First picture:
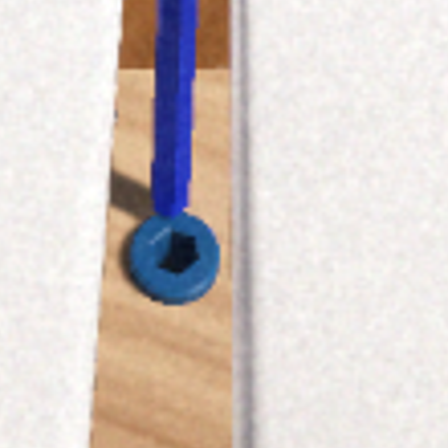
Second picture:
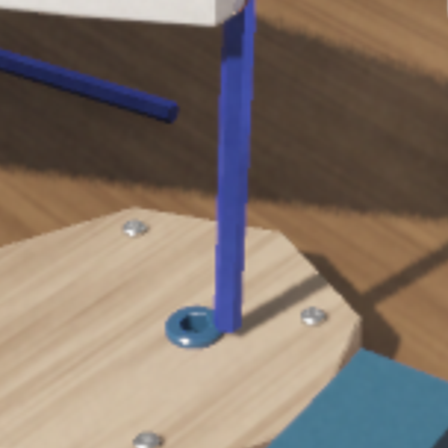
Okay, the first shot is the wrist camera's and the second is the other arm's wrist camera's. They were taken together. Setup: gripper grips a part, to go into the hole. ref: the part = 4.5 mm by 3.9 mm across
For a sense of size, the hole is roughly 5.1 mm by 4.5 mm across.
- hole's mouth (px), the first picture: (174, 250)
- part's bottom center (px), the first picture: (169, 202)
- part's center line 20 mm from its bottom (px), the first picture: (175, 50)
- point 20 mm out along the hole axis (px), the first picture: (183, 105)
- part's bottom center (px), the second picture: (227, 325)
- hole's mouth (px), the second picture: (195, 322)
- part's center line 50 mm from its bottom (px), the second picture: (237, 41)
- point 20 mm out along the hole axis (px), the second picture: (189, 216)
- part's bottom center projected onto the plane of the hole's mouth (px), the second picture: (227, 327)
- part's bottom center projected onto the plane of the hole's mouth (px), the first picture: (169, 203)
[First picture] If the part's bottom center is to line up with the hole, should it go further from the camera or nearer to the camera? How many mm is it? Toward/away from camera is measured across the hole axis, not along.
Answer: nearer, 5 mm
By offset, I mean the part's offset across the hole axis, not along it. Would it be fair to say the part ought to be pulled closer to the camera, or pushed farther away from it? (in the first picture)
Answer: pulled
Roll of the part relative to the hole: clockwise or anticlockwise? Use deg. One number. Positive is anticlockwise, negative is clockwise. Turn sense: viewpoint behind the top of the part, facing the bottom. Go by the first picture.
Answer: 1
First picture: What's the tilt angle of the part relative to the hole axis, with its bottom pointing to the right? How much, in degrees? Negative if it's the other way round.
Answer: 1
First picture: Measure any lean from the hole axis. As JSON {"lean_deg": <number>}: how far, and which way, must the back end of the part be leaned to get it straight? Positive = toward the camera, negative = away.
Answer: {"lean_deg": 3}
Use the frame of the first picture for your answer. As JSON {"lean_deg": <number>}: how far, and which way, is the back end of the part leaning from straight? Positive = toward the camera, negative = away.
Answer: {"lean_deg": -3}
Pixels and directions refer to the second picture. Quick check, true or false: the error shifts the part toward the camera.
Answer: True
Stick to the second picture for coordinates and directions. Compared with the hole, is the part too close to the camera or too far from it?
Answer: Too close
